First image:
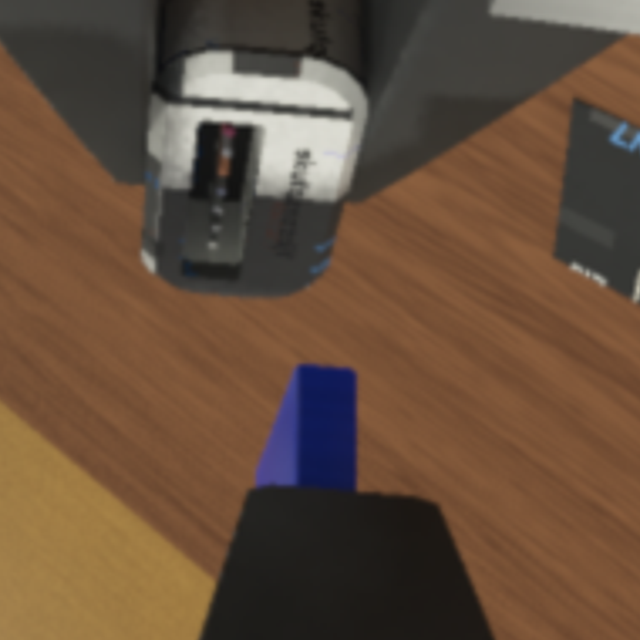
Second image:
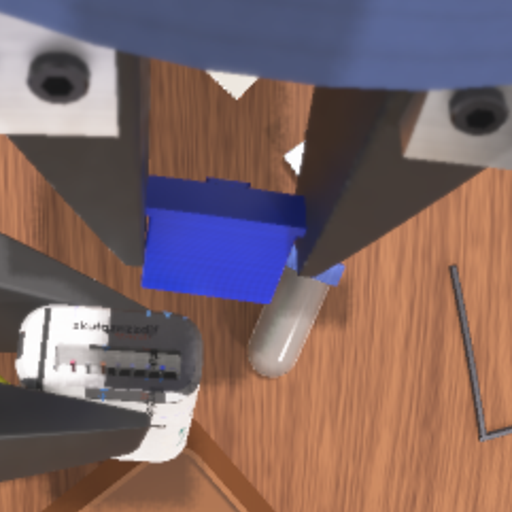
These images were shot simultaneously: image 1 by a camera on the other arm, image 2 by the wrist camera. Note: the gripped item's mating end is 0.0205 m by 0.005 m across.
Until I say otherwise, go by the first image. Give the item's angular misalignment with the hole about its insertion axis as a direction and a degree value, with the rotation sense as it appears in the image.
clockwise 3 deg
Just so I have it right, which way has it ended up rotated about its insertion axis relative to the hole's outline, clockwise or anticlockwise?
Clockwise
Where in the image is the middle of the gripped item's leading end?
[302, 422]
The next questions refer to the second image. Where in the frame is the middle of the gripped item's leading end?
[206, 282]
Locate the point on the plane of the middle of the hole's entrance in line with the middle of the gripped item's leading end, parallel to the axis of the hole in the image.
[199, 319]
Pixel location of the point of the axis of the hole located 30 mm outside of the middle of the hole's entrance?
[119, 266]
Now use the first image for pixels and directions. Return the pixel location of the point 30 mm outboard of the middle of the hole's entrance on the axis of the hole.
[206, 536]
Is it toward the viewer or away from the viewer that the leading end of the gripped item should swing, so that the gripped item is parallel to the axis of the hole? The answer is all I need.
away
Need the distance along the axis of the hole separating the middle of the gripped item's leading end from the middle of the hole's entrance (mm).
12.3
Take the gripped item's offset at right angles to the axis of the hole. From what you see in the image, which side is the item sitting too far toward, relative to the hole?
The right
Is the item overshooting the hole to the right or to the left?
right
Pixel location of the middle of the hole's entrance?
[220, 206]
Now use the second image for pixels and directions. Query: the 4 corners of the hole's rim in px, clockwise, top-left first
[56, 342], [181, 350], [180, 380], [53, 371]
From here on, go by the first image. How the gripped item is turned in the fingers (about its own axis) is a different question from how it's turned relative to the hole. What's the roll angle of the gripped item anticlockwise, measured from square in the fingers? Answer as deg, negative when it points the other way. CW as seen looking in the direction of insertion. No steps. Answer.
-3
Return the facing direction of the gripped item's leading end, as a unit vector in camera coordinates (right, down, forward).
[0.10, -0.89, 0.45]
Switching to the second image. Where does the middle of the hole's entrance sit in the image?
[117, 360]
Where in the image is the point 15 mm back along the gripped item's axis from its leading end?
[220, 230]
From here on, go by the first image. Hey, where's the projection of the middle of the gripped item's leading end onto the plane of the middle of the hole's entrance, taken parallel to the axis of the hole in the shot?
[303, 305]
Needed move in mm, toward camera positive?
14.1 mm
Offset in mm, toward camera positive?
-14.1 mm
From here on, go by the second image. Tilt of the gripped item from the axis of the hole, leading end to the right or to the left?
left
